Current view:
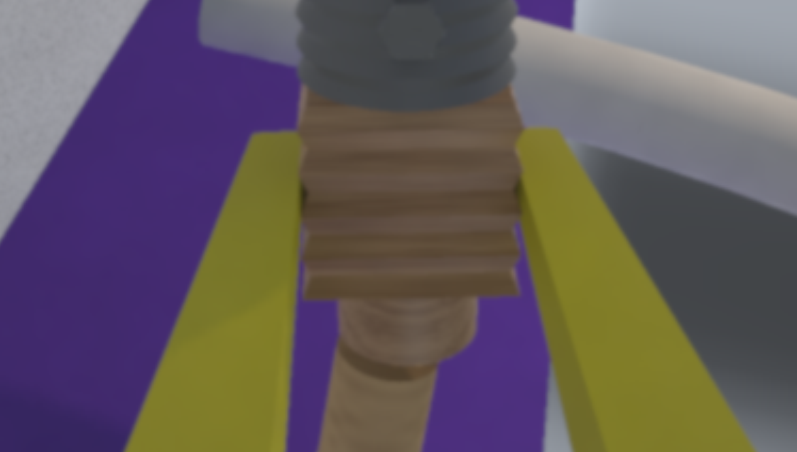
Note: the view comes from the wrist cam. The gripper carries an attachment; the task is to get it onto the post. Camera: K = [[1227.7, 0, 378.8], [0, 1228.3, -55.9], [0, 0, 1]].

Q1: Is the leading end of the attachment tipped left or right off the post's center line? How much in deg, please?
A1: right, 9.5 degrees

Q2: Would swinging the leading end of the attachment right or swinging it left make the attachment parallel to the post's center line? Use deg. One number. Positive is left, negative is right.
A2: 9.5

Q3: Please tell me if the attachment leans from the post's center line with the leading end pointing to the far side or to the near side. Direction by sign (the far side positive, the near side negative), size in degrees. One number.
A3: 1.4

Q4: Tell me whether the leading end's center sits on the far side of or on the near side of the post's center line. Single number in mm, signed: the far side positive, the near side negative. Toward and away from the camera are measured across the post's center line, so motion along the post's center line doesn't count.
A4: 0.3

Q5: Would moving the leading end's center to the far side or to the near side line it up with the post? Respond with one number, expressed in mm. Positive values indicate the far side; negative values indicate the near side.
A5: -0.3
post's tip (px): (388, 349)
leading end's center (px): (407, 325)
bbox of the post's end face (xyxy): [337, 318, 439, 382]
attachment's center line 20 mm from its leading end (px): (406, 173)
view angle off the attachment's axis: 56.2 degrees
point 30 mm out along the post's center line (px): (430, 122)
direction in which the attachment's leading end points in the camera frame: [0.01, 0.96, 0.29]
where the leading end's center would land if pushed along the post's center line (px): (402, 350)
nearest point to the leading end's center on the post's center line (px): (393, 323)
